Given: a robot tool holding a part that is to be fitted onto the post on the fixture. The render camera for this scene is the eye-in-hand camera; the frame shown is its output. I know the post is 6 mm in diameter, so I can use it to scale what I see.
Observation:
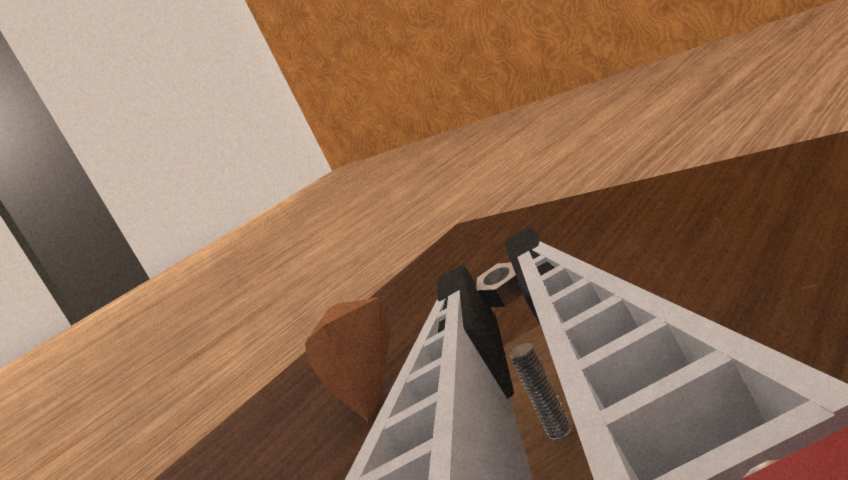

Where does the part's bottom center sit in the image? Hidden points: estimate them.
[506, 294]
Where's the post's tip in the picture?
[521, 349]
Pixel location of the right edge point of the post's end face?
[533, 344]
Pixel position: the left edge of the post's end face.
[509, 355]
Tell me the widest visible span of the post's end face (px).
26 px
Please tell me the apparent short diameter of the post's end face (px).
11 px
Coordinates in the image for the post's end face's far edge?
[518, 344]
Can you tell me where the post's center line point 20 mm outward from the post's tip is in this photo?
[483, 270]
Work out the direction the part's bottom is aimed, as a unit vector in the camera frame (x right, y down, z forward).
[0.47, 0.81, 0.36]
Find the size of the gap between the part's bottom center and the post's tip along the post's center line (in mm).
11.0 mm
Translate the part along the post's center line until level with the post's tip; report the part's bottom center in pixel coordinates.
[525, 336]
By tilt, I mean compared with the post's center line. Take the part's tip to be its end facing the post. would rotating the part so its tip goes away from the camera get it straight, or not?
no
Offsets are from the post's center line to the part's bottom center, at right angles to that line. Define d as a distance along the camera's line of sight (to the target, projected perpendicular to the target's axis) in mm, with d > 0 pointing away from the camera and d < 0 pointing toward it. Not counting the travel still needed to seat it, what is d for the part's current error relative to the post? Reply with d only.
5.6
